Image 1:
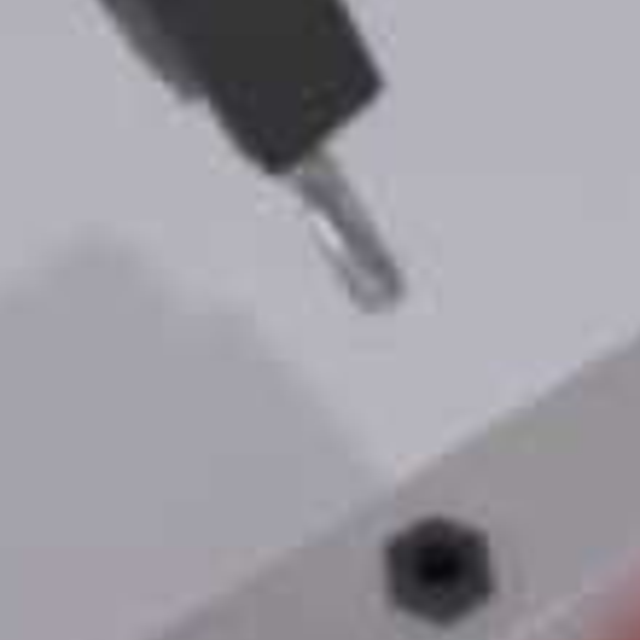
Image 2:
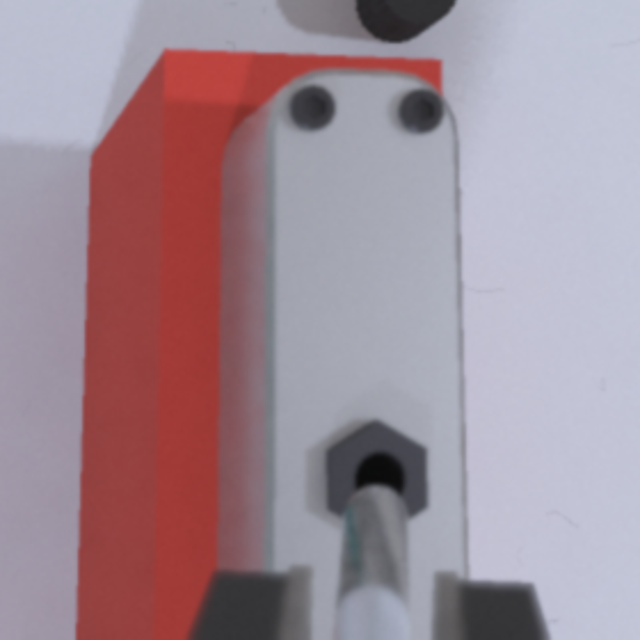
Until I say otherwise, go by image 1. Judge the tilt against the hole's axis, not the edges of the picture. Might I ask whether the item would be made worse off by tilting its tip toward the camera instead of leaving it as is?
Yes
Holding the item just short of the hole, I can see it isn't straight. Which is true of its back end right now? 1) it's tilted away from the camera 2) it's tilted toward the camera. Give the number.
1
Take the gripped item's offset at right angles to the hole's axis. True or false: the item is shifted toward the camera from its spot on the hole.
False
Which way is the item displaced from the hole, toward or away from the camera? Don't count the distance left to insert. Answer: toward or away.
away
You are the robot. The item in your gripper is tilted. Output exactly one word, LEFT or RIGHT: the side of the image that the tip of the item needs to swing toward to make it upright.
LEFT
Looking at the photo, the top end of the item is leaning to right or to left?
left
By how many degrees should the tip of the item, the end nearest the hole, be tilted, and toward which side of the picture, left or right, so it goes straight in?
22.3° to the left
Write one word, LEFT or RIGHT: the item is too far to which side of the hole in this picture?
LEFT
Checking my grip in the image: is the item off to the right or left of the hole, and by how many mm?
Left, 8 mm
